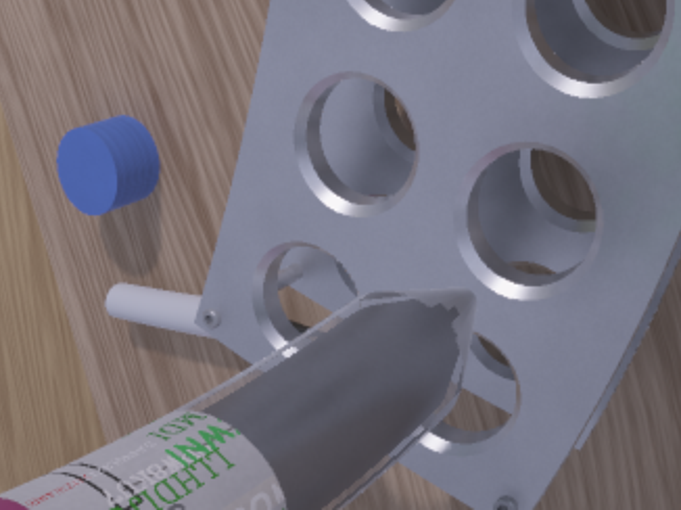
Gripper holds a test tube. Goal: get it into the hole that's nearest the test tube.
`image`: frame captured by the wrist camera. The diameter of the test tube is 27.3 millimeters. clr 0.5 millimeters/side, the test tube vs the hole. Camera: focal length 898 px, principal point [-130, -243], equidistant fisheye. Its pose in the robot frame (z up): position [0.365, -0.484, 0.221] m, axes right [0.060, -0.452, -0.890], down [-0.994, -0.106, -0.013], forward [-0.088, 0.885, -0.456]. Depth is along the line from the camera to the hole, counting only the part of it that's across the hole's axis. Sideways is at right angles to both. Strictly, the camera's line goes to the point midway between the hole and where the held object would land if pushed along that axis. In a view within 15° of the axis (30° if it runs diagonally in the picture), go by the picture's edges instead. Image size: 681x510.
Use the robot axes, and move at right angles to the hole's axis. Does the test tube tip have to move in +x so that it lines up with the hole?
yes
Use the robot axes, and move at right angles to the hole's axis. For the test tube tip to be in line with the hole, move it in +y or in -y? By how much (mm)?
-y, 3 mm
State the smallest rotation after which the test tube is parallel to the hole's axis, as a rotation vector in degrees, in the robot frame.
[0, 0, 0]
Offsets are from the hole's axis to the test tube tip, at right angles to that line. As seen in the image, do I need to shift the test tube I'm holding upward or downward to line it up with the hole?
upward
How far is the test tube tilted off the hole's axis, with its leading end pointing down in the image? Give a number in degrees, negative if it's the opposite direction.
0
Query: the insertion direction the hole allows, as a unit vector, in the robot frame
[0.00, 0.00, -1.00]
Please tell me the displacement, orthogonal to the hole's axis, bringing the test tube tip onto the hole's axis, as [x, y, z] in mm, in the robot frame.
[13.2, -2.8, 0.0]
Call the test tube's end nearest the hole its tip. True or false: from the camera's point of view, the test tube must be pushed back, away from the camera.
False
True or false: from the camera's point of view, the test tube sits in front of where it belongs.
False
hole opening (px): [525, 223]
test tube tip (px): [461, 303]
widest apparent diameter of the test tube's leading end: 34 px
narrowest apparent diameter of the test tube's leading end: 31 px
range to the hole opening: 18.6 cm
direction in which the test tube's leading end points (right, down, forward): [0.89, 0.01, 0.46]
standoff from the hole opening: 13 mm
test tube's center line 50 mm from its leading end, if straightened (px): [296, 437]
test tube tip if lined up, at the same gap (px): [497, 250]
